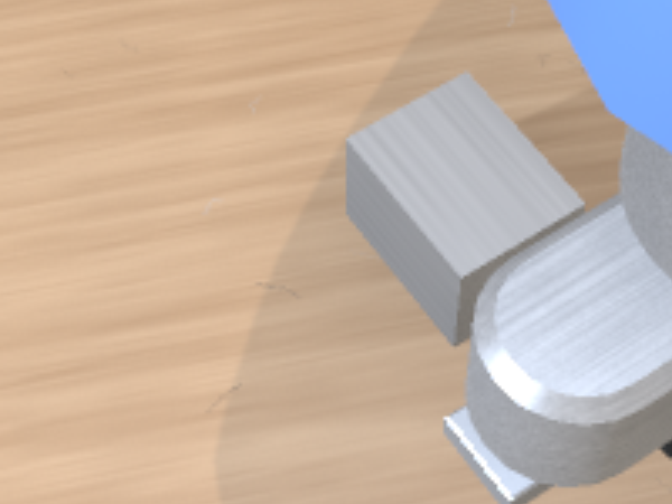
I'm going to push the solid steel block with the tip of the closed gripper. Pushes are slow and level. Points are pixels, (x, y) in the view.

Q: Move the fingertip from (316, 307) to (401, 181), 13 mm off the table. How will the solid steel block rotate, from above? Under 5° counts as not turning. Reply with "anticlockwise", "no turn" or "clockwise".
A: clockwise
